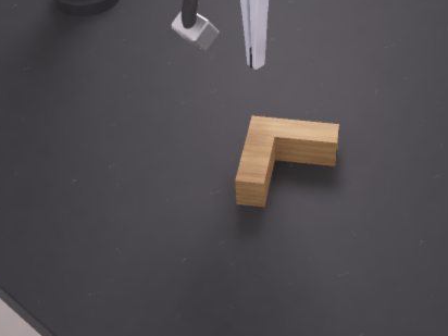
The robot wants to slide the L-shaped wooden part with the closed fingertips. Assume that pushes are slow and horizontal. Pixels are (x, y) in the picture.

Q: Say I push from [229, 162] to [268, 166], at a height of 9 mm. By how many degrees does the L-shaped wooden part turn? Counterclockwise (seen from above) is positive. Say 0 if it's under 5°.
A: 15
